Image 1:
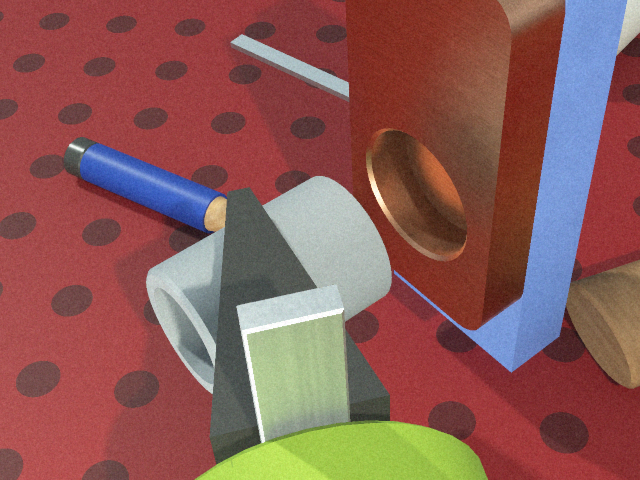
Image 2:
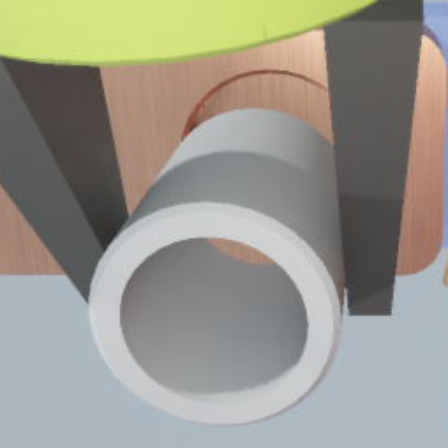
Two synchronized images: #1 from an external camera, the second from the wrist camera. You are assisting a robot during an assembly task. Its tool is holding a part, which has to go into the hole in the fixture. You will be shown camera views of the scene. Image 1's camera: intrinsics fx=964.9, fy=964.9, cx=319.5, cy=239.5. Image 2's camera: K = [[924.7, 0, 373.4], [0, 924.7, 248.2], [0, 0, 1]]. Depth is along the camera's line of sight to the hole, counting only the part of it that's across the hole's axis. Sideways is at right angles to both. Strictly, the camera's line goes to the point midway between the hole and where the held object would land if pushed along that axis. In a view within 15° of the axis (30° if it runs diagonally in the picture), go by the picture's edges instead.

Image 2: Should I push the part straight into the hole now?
Yes. It's lined up and straight, so guide it straight in.
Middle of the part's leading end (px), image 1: [346, 237]
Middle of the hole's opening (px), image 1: [414, 196]
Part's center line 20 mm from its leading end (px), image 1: [283, 276]
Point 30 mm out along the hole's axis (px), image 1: [325, 251]
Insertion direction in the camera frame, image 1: [0.78, -0.48, 0.40]
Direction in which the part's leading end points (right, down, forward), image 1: [0.79, -0.47, 0.39]
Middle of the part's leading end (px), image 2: [259, 200]
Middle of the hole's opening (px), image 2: [273, 162]
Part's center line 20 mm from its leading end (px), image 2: [243, 242]
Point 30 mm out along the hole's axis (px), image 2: [254, 213]
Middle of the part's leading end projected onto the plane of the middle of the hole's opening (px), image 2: [273, 162]
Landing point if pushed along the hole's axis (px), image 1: [414, 196]
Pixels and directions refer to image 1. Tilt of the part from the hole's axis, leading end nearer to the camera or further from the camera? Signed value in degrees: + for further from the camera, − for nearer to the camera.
-1
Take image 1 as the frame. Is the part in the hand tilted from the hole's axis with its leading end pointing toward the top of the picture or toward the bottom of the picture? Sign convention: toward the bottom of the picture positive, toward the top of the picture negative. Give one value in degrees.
0
